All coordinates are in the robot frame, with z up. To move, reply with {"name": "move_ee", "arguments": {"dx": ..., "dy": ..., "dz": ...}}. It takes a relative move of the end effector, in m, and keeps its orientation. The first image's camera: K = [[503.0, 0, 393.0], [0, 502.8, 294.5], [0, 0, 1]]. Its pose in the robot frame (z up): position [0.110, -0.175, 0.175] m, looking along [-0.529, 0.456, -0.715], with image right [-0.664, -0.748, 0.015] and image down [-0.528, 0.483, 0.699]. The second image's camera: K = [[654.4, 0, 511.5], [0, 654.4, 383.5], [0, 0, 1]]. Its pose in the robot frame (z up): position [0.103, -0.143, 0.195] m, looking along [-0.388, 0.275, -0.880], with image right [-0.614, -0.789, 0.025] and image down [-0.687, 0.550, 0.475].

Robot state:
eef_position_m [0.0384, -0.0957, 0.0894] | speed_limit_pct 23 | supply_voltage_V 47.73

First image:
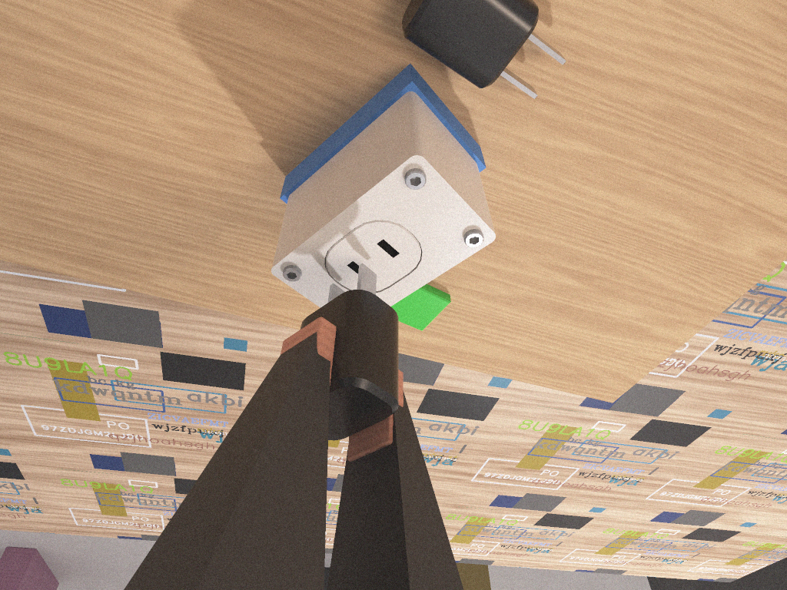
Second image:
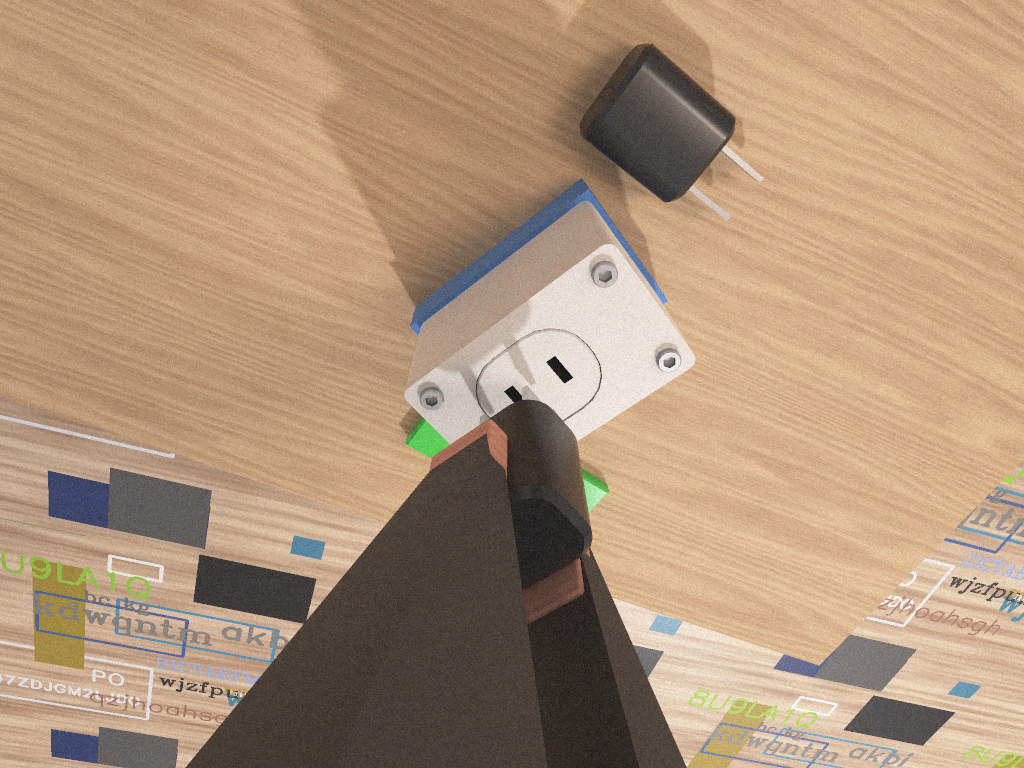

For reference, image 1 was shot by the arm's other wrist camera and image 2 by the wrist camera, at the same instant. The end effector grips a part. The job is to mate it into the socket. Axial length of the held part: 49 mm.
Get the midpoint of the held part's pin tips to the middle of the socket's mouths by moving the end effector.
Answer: {"name": "move_ee", "arguments": {"dx": -0.0002, "dy": -0.0083, "dz": -0.0031}}
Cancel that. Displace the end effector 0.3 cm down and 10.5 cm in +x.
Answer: {"name": "move_ee", "arguments": {"dx": 0.1050, "dy": 0.0000, "dz": -0.0030}}
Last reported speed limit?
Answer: 23%
